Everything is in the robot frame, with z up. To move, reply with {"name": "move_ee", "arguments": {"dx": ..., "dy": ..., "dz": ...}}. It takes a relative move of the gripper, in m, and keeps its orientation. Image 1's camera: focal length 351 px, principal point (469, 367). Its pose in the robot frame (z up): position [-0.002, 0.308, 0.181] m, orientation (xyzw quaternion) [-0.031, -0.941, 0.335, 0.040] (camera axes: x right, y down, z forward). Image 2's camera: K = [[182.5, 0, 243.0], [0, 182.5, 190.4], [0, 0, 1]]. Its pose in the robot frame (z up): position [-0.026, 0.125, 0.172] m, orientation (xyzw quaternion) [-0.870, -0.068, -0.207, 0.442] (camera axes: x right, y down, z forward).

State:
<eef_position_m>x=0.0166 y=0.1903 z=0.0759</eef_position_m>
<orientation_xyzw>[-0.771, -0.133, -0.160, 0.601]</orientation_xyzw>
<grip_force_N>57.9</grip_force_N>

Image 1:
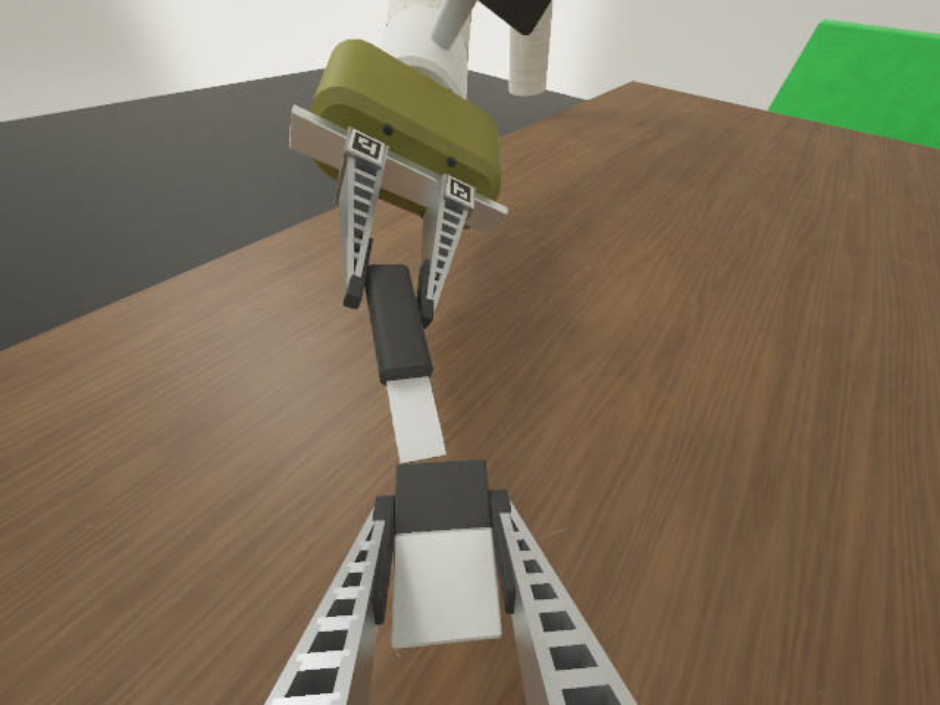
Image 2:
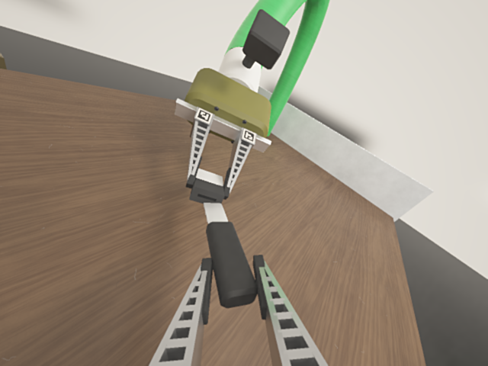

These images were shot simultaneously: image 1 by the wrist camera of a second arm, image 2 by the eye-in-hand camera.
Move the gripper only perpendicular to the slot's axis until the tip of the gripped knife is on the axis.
{"name": "move_ee", "arguments": {"dx": -0.0060, "dy": 0.0004, "dz": 0.0021}}
